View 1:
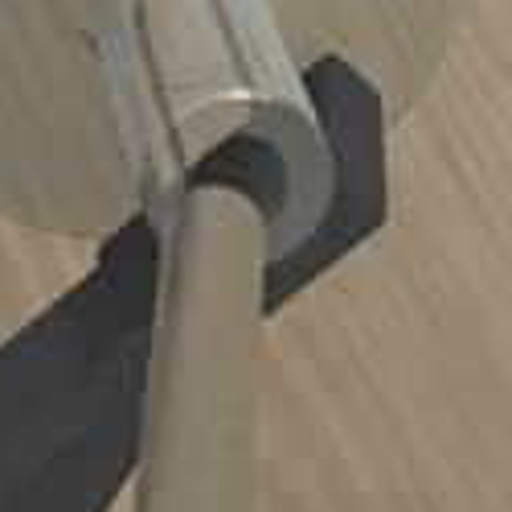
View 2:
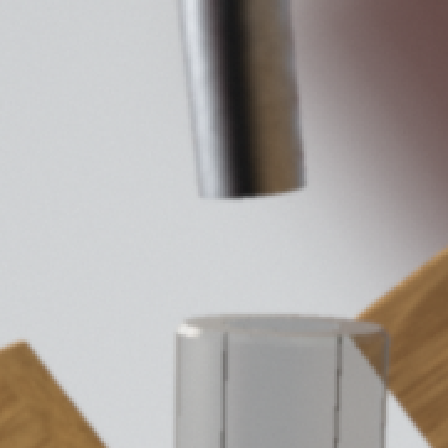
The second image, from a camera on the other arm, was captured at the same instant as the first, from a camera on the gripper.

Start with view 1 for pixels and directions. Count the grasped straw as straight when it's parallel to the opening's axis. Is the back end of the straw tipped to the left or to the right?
left
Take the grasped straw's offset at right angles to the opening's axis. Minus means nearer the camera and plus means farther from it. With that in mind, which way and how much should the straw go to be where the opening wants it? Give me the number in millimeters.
+1 mm
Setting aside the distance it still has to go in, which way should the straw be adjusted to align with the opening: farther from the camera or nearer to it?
Farther
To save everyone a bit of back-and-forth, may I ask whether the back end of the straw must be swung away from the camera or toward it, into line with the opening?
Away
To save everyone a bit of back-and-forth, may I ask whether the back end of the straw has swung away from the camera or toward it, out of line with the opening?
Toward
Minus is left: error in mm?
-2 mm
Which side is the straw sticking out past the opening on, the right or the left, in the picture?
left
